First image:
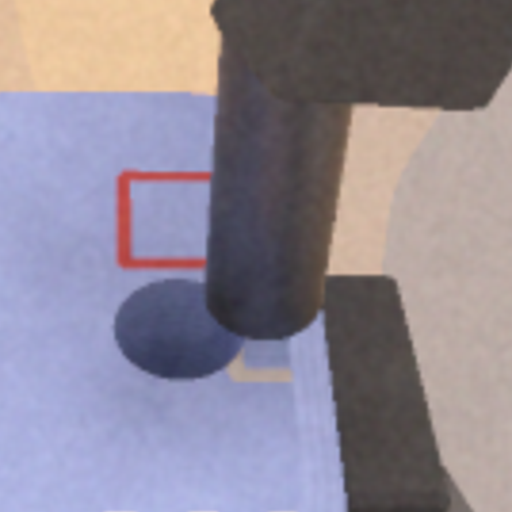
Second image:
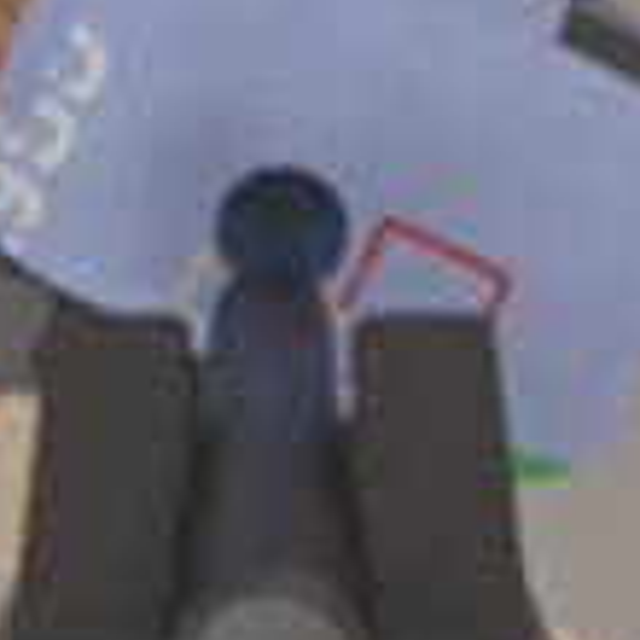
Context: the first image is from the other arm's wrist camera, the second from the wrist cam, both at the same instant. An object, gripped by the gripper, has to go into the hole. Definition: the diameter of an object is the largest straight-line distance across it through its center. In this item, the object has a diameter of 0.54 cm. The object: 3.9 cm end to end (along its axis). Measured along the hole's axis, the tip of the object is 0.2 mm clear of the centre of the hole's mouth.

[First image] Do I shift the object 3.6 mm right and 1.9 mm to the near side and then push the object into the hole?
No. That move goes the wrong way. Move the object 3.6 mm left and 1.9 mm to the near side. Then guide it straight in.
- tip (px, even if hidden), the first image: (261, 302)
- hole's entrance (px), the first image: (179, 328)
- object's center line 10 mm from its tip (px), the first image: (279, 144)
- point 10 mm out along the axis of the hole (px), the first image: (190, 169)
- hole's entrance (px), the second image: (281, 232)
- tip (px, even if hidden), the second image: (271, 323)
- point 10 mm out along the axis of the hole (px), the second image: (282, 287)
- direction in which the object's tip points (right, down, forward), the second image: [-0.01, -0.25, 0.97]
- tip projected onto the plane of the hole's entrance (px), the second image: (271, 322)
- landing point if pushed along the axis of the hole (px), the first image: (261, 305)
